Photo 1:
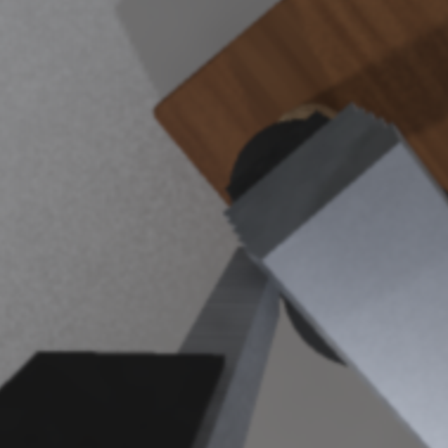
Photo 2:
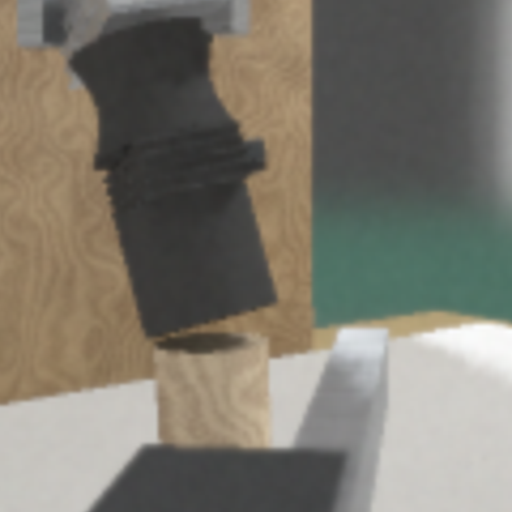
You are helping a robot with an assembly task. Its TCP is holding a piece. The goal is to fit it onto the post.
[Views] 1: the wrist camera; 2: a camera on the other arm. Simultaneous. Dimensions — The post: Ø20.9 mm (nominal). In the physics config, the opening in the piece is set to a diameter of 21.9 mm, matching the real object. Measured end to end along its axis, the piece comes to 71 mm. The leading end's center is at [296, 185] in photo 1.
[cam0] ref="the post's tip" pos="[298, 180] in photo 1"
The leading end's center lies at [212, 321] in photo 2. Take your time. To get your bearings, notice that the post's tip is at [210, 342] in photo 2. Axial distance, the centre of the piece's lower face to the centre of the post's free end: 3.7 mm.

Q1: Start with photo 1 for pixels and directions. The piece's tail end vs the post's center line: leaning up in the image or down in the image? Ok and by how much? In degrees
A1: down, 5°
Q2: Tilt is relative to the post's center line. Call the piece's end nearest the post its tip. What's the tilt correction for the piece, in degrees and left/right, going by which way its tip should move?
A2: 16° right
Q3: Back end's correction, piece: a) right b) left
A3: b
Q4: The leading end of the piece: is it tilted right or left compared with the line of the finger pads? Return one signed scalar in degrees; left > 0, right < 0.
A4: 16
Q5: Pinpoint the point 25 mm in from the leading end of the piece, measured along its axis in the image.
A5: [330, 220]
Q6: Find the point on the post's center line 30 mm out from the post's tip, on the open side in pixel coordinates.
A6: [287, 208]
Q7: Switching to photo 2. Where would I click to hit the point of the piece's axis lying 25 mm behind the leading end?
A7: [177, 189]
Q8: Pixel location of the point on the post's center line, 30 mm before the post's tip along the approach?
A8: [206, 175]
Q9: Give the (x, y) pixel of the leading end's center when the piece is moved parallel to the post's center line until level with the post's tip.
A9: [212, 341]
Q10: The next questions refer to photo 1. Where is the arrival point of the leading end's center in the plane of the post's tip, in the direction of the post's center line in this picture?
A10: [297, 182]
